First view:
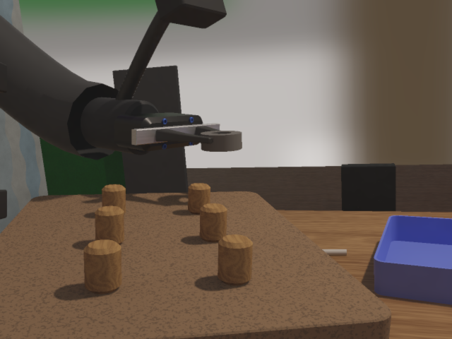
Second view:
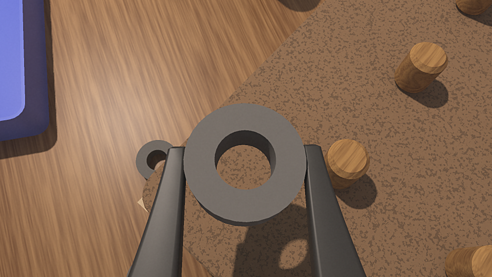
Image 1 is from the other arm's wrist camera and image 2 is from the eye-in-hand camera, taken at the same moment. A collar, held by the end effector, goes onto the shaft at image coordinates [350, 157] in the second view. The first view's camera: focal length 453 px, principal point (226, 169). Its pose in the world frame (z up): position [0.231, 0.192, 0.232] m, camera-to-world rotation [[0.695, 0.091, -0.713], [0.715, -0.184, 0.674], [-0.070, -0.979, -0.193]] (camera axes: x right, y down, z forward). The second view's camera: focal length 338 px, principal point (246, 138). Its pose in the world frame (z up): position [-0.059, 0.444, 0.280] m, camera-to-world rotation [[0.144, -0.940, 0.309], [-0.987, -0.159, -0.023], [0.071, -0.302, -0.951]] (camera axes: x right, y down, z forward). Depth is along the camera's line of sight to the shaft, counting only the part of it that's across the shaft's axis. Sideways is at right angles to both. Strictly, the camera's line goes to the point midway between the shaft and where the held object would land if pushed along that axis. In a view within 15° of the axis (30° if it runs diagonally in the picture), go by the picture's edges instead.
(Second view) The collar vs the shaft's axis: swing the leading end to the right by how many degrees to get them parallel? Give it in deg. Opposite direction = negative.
3
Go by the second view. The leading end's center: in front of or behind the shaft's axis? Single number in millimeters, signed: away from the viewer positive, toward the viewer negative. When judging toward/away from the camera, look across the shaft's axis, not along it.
-30
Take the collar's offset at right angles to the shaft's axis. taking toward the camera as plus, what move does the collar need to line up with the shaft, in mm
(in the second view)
-30 mm
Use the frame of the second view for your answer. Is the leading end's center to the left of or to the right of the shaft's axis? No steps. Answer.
Left
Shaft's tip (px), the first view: (199, 184)
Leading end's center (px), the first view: (221, 148)
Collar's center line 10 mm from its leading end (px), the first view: (221, 136)
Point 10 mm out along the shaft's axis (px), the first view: (199, 171)
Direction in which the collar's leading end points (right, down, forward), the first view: [0.02, 0.98, 0.19]
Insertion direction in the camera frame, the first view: [-0.03, 0.98, 0.17]
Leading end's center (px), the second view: (243, 170)
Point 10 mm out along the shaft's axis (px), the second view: (358, 148)
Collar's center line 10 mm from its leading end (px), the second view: (244, 162)
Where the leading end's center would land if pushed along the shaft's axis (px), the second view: (244, 187)
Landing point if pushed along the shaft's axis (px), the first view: (220, 175)
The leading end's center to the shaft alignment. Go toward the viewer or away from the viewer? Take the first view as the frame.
Toward
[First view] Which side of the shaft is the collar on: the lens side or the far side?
the far side
